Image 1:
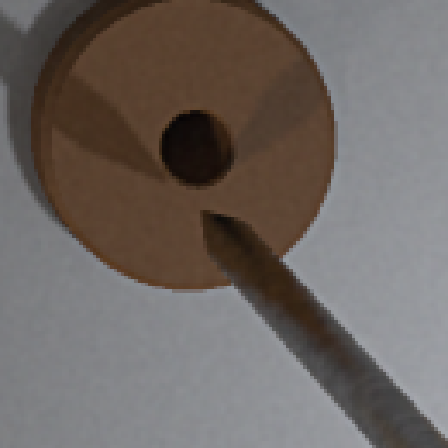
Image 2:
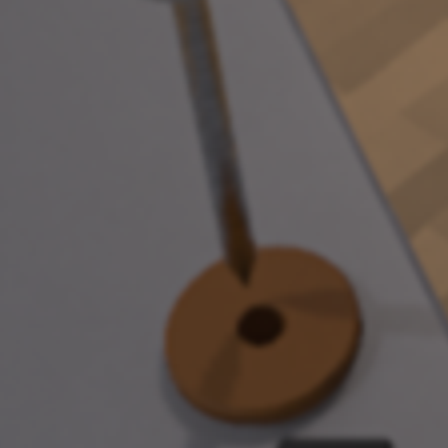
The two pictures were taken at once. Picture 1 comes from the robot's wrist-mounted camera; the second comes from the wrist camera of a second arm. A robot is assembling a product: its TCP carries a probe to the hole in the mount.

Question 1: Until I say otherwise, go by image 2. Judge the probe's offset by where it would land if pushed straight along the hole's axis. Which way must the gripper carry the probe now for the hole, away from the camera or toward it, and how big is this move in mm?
Toward the camera, 2.7 mm.
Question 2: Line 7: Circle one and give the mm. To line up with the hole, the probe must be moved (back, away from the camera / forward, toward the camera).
Forward, toward the camera, 2.7 mm
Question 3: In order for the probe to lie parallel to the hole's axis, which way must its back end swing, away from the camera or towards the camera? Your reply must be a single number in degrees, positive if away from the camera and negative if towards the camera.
-1
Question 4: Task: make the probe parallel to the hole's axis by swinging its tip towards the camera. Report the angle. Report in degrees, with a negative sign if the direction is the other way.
-1
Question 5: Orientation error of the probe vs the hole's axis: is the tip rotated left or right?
left
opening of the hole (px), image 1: [197, 148]
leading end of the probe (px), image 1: [204, 213]
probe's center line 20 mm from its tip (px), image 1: [355, 381]
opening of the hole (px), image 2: [261, 324]
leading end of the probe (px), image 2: [246, 286]
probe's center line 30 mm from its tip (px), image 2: [194, 24]
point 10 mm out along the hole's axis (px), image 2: [242, 249]
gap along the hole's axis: 1.7 mm
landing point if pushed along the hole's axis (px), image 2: [249, 298]
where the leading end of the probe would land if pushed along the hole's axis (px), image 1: [191, 201]
